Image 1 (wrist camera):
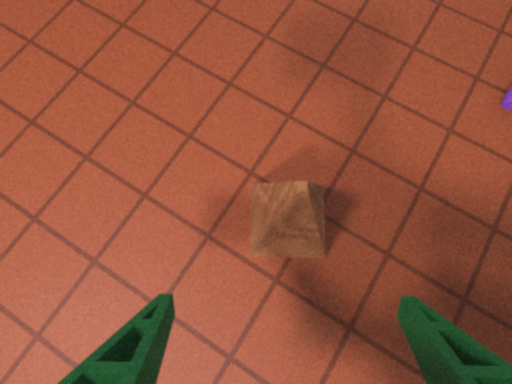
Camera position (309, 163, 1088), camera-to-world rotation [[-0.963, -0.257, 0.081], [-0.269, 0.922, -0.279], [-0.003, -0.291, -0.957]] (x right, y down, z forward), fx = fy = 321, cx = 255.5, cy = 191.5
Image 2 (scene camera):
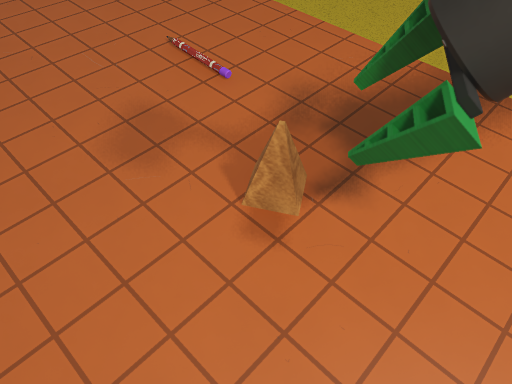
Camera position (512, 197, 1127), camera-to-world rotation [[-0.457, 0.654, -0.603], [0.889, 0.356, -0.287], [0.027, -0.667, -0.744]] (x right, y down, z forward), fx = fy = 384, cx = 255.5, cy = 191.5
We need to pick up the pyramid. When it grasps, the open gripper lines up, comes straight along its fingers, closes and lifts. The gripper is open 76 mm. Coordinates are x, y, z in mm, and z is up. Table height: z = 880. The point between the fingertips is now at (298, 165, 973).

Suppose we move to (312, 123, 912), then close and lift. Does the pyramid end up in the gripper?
Yes
